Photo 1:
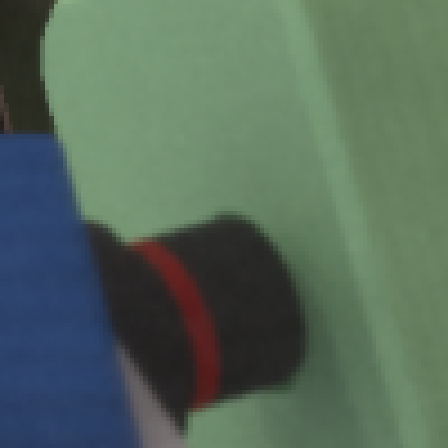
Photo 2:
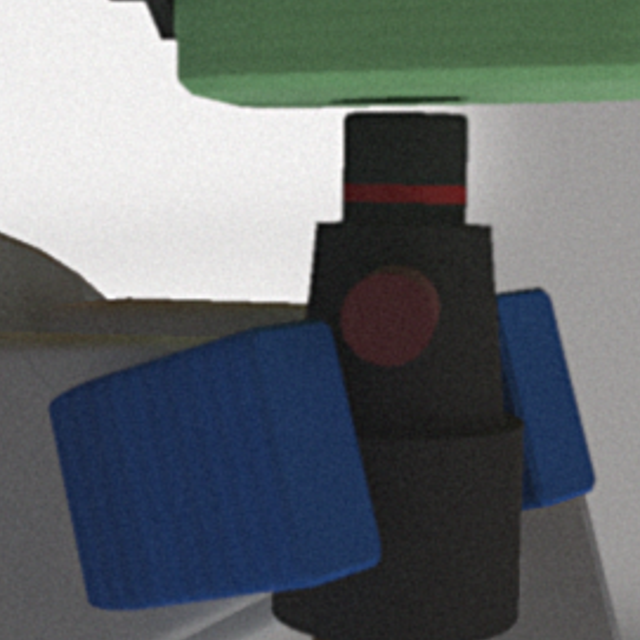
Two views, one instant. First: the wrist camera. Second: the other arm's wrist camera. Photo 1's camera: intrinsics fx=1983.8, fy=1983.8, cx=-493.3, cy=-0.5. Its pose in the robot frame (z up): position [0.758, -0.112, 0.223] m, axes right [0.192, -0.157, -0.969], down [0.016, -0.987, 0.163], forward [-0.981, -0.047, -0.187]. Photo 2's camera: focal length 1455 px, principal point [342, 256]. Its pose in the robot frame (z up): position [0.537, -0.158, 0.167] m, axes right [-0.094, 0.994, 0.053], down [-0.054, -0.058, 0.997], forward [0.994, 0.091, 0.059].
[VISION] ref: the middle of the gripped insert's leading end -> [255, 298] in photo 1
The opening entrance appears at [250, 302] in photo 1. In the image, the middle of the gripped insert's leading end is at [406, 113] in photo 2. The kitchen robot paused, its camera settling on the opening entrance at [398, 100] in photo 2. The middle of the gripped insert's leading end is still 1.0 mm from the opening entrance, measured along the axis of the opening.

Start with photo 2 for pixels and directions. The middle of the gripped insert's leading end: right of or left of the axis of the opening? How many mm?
right, 0.6 mm
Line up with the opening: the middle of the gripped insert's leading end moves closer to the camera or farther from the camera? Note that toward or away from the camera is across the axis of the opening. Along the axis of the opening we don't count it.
closer
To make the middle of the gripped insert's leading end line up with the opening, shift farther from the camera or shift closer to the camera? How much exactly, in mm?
closer, 2.5 mm
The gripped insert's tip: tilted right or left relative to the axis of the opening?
right
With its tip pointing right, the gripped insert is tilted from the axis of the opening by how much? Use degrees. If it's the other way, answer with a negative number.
2
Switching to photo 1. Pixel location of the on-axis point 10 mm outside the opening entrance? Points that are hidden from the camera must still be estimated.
[97, 340]
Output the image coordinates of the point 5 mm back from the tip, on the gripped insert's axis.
[178, 321]
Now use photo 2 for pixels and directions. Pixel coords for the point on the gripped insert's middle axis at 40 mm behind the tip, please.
[394, 604]
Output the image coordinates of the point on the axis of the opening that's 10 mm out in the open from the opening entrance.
[401, 227]
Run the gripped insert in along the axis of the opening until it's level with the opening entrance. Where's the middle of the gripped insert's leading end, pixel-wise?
[405, 101]
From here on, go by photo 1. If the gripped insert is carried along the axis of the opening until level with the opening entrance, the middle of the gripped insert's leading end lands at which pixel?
[270, 294]
